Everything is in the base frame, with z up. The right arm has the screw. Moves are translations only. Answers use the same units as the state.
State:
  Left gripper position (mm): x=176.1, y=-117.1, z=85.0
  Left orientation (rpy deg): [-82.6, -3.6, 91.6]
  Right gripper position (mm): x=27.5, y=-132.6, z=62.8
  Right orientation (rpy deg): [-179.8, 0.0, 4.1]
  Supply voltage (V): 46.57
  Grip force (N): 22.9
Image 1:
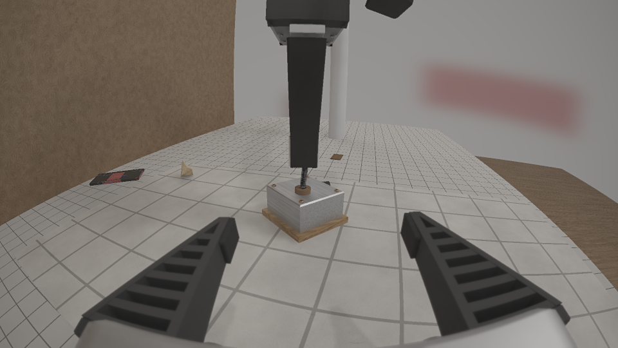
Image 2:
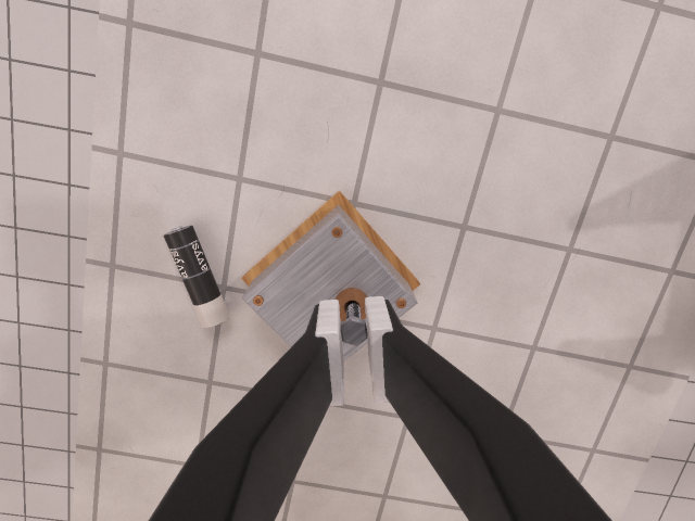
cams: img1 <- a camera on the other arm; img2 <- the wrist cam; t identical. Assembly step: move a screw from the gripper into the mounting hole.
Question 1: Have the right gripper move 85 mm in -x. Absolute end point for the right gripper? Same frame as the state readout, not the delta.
x=-57.5, y=-132.6, z=62.8
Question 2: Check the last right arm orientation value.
[-179.8, 0.0, 4.1]
